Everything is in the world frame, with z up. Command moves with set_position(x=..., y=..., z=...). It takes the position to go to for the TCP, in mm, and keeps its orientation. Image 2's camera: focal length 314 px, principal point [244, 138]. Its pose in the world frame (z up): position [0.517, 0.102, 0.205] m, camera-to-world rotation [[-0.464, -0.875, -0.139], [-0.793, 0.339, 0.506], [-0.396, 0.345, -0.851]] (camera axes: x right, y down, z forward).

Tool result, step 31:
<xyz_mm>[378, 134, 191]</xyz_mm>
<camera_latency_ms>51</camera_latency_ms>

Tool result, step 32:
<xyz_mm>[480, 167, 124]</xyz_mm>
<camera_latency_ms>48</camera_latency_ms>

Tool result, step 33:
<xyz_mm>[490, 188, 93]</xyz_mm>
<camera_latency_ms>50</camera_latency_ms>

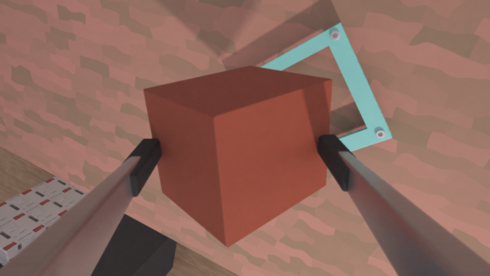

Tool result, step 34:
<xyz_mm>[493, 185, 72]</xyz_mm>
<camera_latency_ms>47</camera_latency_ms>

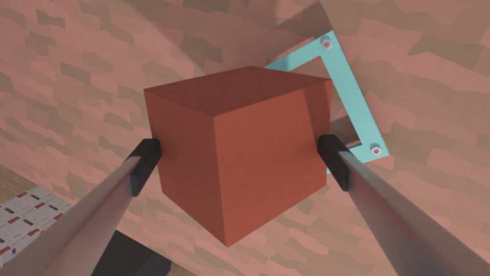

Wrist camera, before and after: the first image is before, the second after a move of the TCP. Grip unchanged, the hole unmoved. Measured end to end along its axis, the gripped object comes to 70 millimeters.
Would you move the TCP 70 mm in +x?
set_position(x=563, y=185, z=72)
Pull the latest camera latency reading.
47 ms
